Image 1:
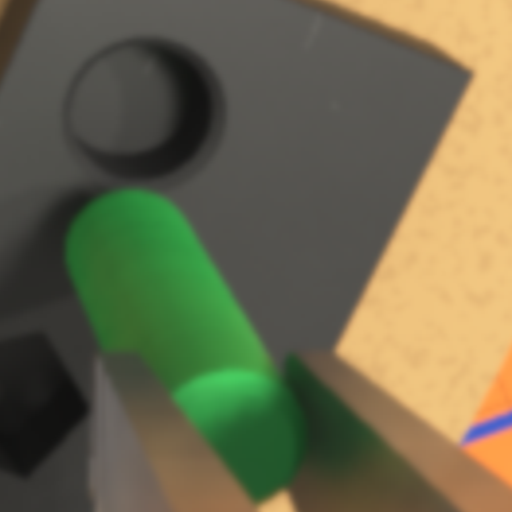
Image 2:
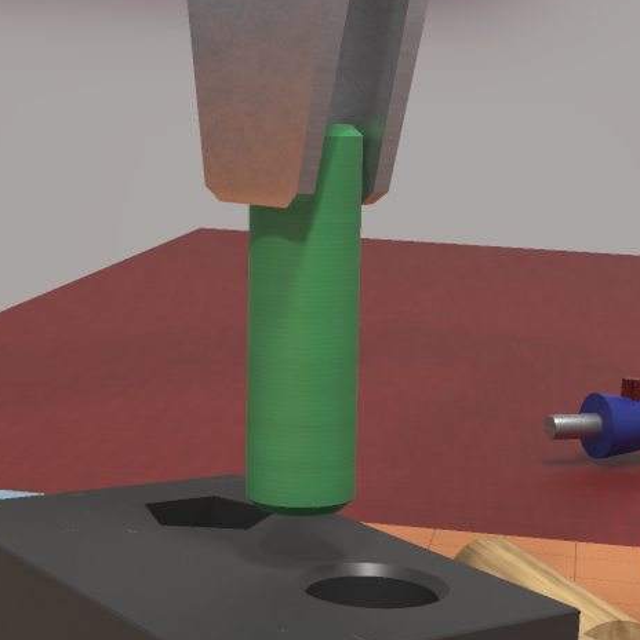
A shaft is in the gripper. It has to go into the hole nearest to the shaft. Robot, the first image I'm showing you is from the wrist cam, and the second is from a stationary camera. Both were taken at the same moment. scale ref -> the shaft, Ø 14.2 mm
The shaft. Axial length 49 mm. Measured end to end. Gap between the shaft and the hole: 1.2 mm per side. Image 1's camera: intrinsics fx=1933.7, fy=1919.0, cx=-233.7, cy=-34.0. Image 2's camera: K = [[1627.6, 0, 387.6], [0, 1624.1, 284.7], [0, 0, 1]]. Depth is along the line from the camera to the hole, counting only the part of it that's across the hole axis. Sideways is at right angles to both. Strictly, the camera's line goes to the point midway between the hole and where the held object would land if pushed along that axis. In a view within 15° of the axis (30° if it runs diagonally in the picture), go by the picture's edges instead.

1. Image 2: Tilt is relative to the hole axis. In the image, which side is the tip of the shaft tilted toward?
Right
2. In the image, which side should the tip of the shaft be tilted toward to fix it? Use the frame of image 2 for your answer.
Left
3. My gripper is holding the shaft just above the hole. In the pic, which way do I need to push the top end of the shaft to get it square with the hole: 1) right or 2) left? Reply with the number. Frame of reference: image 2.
1
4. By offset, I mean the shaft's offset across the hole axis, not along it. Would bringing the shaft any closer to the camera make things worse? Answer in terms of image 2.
No
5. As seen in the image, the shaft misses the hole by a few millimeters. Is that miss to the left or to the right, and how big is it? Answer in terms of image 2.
To the left, 9.7 mm
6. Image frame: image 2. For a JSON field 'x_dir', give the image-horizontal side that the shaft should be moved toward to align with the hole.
right
